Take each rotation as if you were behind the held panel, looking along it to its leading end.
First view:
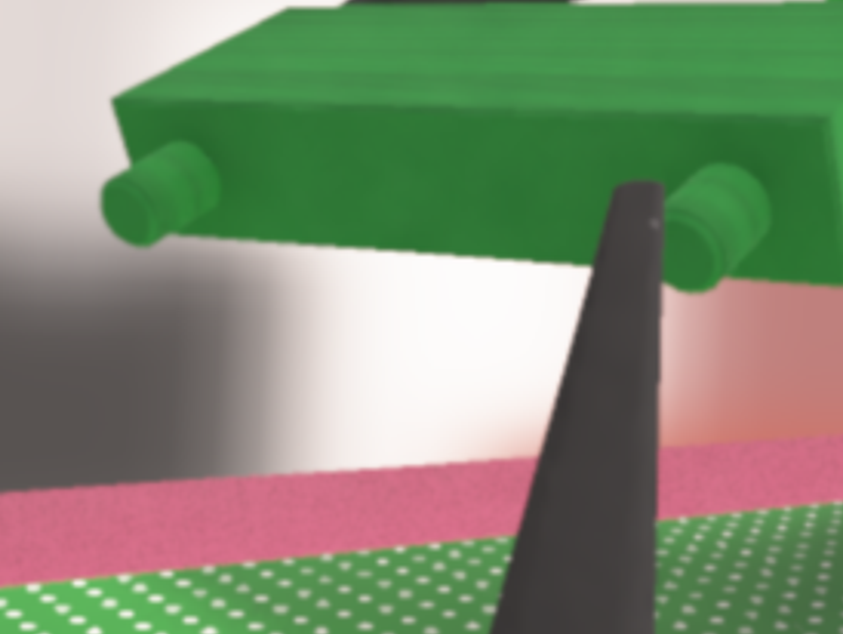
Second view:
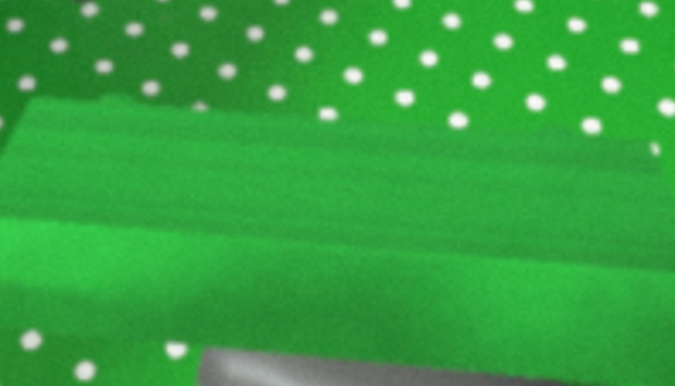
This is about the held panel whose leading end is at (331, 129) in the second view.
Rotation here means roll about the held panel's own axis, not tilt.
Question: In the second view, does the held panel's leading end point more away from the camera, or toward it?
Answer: Away
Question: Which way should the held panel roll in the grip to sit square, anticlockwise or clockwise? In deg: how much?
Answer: Anticlockwise, 1 deg
